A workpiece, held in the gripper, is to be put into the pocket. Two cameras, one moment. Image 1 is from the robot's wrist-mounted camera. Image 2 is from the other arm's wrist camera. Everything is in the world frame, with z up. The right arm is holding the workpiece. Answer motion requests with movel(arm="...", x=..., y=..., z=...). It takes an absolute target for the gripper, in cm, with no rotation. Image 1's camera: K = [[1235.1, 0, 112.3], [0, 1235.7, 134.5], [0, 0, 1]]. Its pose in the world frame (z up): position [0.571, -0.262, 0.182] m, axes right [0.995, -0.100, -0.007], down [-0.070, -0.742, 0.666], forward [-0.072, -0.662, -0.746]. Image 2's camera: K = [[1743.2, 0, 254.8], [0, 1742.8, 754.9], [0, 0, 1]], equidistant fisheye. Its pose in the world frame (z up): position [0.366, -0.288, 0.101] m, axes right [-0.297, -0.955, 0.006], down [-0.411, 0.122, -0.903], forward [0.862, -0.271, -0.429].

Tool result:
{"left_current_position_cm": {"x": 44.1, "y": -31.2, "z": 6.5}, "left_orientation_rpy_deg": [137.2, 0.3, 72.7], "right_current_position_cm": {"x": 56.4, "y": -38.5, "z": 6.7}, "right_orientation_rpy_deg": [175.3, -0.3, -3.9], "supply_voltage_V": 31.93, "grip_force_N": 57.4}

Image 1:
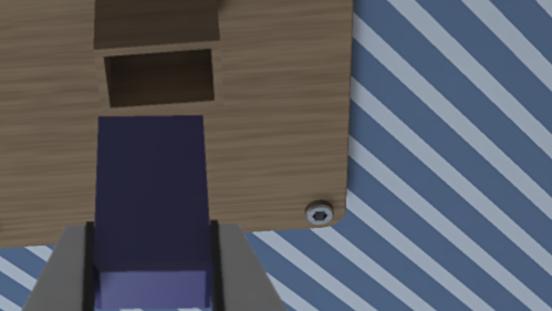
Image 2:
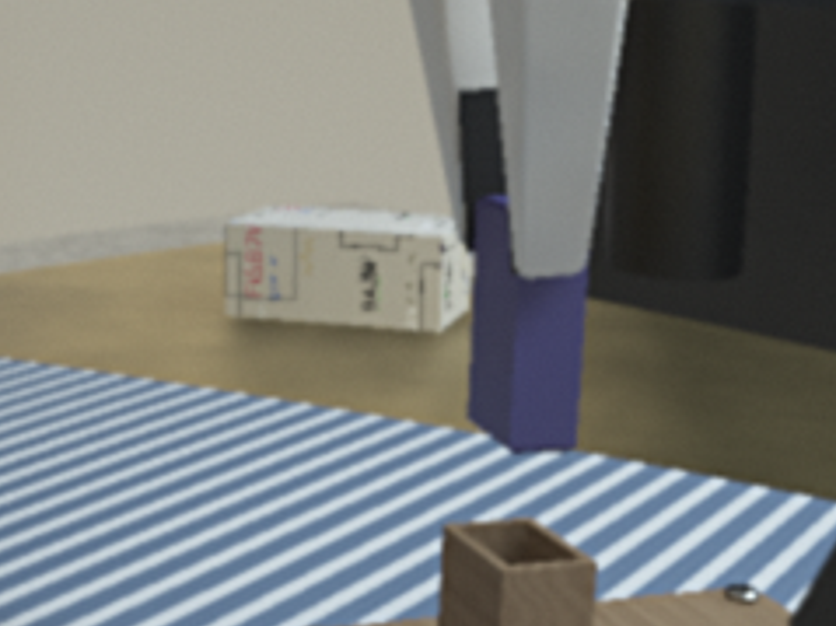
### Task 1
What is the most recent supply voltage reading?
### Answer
31.93 V

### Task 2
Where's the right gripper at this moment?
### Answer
{"x": 56.4, "y": -38.5, "z": 6.7}
